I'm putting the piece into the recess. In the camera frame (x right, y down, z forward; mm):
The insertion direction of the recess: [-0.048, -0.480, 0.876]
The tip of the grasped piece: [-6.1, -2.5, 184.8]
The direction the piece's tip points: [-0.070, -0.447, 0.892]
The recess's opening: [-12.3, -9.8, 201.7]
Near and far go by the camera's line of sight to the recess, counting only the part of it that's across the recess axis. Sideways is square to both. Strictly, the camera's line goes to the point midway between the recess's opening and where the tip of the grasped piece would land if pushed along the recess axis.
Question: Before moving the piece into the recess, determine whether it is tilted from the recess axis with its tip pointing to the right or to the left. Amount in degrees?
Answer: 1 deg left
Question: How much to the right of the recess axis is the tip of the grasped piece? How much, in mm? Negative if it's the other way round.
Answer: +5.3
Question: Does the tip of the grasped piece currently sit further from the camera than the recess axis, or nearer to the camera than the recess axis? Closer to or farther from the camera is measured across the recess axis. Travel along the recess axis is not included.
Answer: Nearer
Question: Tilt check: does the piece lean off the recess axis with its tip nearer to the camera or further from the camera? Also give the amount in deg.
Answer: 2 deg further
